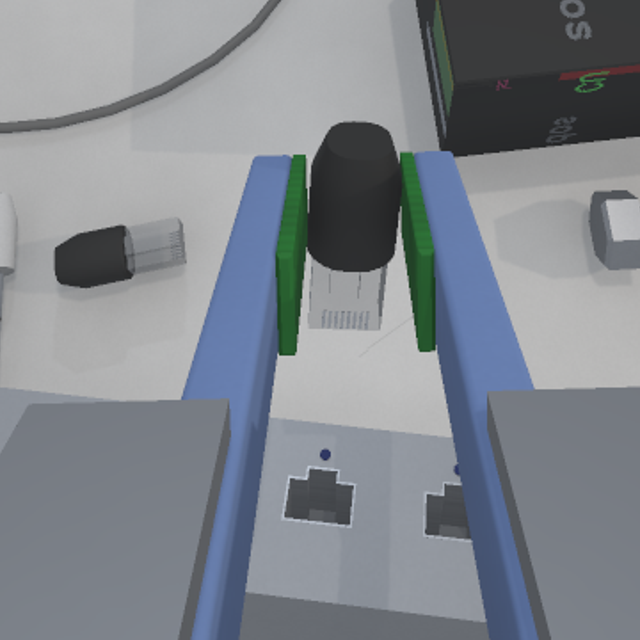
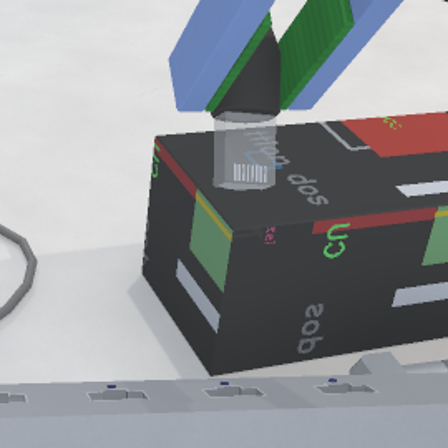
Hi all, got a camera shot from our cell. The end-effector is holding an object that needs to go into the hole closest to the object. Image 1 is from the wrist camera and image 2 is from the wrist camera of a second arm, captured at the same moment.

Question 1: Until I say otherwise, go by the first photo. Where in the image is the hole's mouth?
(319, 501)
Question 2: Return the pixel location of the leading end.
(343, 315)
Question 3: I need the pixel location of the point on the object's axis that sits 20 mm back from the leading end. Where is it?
(352, 216)
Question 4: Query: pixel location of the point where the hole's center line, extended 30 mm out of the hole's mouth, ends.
(319, 407)
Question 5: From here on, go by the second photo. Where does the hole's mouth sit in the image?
(233, 392)
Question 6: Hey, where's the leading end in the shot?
(244, 186)
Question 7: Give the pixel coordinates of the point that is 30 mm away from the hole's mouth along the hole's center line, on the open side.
(238, 254)
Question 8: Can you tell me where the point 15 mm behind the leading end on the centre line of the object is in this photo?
(245, 116)
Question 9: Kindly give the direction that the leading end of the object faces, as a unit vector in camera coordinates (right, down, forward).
[-0.01, 1.00, 0.03]
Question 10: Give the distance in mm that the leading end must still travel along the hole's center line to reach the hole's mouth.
43.9 mm
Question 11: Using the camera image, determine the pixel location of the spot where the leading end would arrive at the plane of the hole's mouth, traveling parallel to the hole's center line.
(237, 384)
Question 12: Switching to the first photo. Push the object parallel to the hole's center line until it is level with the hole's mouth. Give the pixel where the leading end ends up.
(340, 460)
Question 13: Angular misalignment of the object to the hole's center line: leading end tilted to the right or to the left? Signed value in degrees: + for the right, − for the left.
-3.2
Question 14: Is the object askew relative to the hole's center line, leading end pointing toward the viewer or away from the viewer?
toward
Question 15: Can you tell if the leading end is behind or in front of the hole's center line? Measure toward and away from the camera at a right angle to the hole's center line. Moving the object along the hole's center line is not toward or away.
behind
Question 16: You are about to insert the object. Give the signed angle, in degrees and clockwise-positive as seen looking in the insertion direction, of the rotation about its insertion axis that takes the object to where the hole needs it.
+7.1°
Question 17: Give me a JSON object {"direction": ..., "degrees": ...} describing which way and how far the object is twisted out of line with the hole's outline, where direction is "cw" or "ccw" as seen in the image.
{"direction": "ccw", "degrees": 7.1}
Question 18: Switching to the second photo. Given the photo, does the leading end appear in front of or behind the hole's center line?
behind
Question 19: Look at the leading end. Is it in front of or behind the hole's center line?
behind
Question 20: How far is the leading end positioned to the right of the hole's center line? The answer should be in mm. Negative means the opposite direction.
+0.8
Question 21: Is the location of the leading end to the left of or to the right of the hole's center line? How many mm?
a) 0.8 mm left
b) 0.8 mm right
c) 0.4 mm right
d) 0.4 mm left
b
